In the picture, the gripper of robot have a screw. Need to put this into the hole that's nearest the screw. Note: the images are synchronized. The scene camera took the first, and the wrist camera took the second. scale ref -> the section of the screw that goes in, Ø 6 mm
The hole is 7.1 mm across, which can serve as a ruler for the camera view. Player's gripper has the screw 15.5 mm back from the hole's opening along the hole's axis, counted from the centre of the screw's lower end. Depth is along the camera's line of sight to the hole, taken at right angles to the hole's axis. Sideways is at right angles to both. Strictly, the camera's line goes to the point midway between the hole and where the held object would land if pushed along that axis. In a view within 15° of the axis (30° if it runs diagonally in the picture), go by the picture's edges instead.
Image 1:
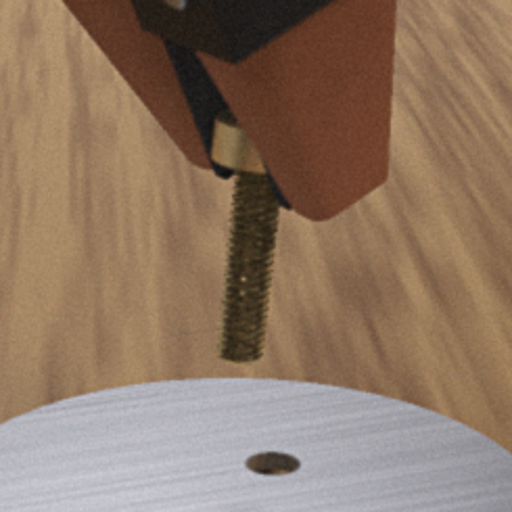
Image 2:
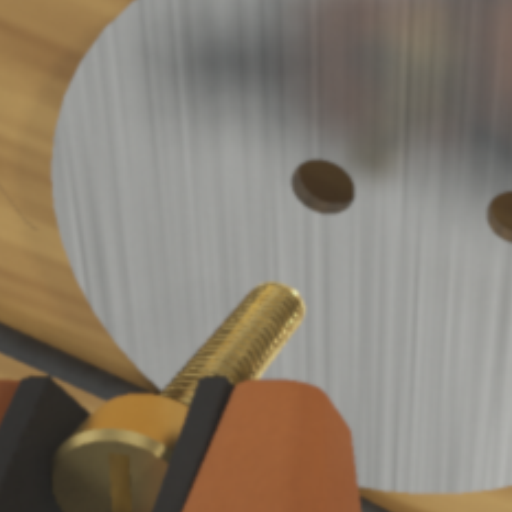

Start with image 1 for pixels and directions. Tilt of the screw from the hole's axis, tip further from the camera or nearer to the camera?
Nearer

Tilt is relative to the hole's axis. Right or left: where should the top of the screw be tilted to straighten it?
left

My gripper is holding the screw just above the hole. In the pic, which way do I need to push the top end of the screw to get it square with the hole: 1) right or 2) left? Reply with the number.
2

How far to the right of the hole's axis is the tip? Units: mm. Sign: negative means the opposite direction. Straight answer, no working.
-4.5

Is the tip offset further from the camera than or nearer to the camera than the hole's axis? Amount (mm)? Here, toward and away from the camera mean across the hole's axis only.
2.7 mm nearer

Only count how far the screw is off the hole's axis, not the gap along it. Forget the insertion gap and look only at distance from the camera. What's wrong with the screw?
Too close to the camera.

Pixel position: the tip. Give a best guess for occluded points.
[238, 357]

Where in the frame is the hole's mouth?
[272, 463]

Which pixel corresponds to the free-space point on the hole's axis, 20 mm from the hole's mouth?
[277, 314]

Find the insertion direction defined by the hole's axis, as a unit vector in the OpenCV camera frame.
[0.01, 0.88, 0.47]

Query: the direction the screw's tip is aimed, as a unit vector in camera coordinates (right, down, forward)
[-0.08, 0.90, 0.43]

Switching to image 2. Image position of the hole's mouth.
[323, 187]

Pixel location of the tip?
[277, 305]

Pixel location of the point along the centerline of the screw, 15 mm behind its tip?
[208, 389]

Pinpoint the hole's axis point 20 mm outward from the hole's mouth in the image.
[250, 288]

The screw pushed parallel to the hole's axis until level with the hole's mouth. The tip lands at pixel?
[329, 227]

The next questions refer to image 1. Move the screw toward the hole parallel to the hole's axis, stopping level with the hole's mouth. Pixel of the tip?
[236, 471]
